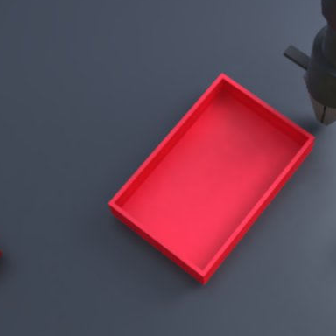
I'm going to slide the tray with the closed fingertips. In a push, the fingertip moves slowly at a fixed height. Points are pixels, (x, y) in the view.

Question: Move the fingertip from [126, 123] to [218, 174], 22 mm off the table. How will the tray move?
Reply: It slides along with almost no turn.
